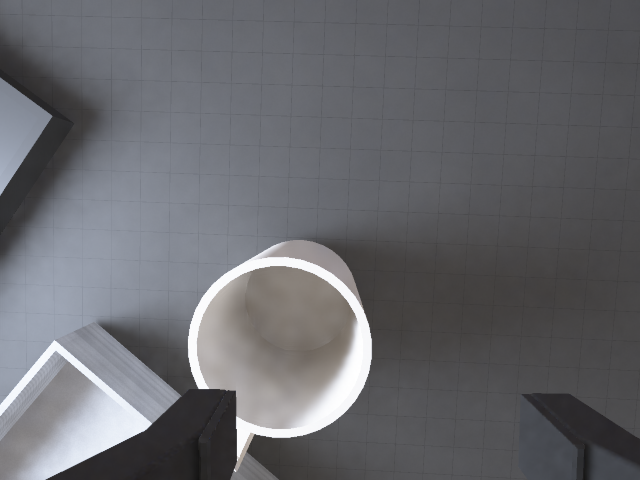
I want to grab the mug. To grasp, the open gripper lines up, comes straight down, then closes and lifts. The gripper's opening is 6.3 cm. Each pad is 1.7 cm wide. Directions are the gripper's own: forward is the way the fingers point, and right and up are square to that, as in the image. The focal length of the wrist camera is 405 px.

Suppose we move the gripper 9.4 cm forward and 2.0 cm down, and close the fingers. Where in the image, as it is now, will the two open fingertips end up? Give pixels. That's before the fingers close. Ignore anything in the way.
[284, 359] and [422, 360]

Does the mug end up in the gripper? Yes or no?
Yes
